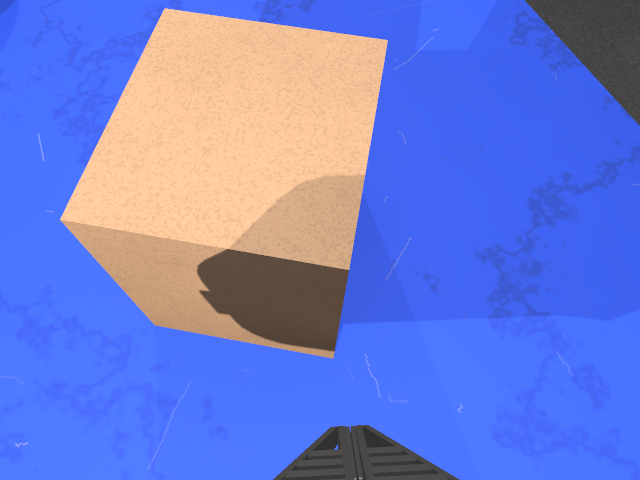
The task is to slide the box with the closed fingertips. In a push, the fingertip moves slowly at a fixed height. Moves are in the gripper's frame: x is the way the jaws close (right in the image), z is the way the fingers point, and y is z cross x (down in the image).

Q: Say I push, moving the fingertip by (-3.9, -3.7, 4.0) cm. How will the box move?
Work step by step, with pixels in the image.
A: The push goes from (349, 434) to (195, 233).
In the image, it goes mostly up.
The center of mass is at (257, 200). Projected to the push's height, it's at (250, 165).
The push's line passes left of the center of mass.
Pushing up, left of the center of mass, turns it clockwise.
Answer: It slides, and turns clockwise by about 15° (seen from above).

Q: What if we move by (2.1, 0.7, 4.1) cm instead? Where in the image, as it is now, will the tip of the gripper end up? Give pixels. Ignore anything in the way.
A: (402, 358)

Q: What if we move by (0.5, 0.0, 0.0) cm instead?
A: (372, 433)
